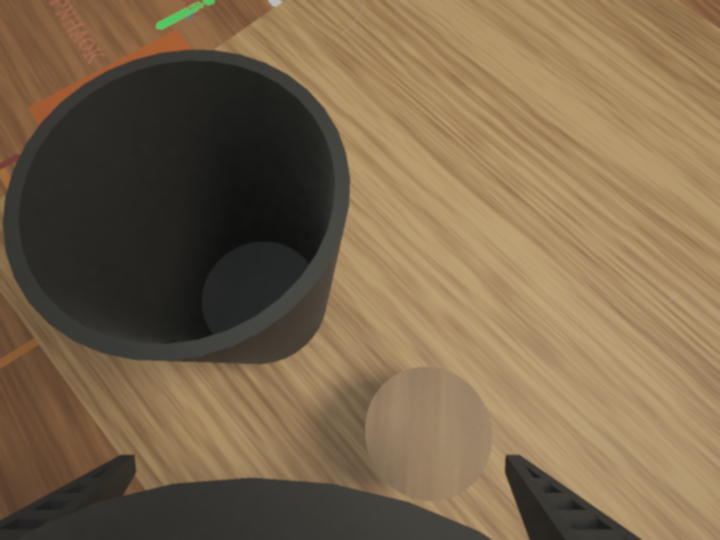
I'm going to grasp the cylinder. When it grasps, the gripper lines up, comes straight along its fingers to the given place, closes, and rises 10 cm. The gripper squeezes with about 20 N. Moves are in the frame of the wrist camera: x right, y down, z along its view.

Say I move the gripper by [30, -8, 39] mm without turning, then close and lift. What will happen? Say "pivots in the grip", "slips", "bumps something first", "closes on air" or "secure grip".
closes on air

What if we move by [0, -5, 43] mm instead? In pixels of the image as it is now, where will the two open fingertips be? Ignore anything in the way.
[196, 396] and [465, 396]

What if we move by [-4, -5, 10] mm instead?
[139, 427] and [478, 426]

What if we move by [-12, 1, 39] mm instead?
[153, 419] and [430, 418]
